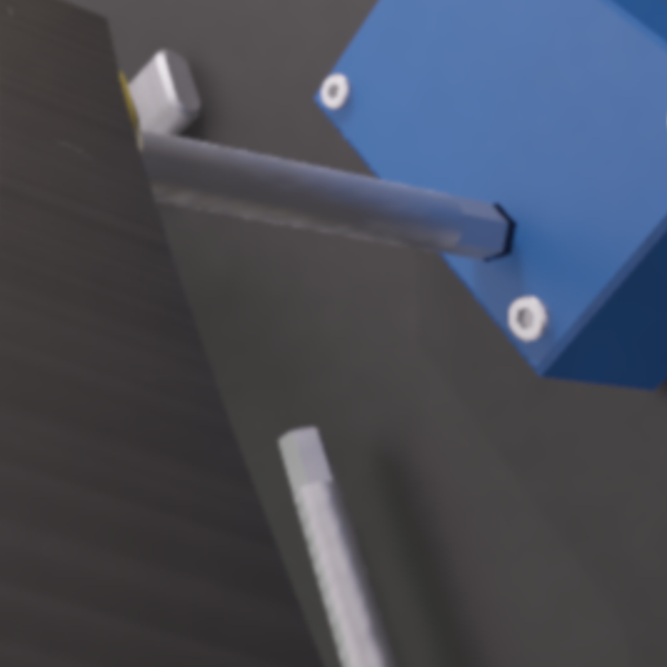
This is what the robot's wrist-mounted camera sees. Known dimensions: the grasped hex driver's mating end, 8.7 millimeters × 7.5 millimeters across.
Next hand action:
It's lined up and straight, so guide it straight in.
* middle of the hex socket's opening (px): (491, 232)
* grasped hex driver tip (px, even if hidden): (486, 231)
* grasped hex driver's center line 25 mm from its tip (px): (363, 207)
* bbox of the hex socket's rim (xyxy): [468, 203, 516, 262]
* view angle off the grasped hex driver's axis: 40.1°
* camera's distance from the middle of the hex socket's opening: 19.5 cm
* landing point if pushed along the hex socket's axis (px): (493, 233)
